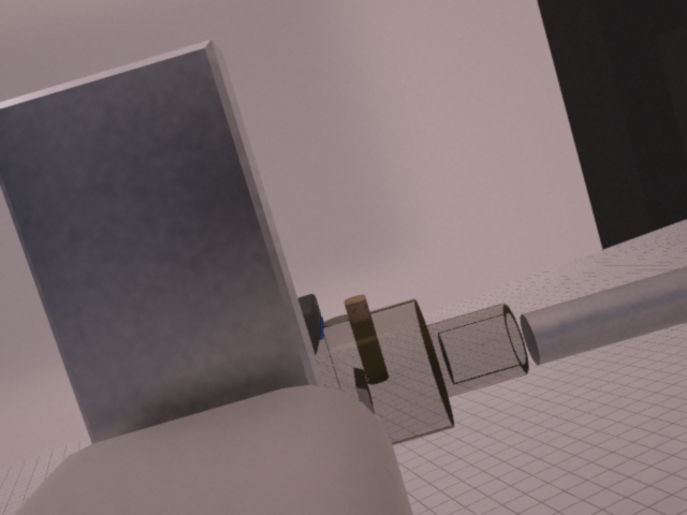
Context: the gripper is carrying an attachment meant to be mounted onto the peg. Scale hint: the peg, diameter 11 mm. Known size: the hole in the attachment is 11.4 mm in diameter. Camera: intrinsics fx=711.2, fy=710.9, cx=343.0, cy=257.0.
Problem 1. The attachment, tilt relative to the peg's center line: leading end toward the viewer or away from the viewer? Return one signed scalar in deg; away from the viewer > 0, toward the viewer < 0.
0
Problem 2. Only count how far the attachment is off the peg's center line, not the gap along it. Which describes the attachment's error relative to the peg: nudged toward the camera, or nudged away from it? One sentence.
It's nudged away from the camera.
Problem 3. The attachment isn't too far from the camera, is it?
Yes, it is.
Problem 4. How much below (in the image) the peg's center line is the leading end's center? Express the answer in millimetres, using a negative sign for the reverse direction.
-1
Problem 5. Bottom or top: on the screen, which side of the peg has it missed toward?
top
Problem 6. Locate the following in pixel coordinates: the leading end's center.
(515, 338)
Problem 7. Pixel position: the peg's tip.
(529, 339)
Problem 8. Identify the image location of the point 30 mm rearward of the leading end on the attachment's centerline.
(380, 377)
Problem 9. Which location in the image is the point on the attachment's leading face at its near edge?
(522, 336)
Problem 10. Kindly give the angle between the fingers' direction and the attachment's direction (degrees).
90°
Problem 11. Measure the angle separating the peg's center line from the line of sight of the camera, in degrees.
79°
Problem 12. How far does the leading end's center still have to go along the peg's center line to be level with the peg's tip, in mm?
2 mm
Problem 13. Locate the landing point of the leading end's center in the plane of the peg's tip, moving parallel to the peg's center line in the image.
(524, 335)
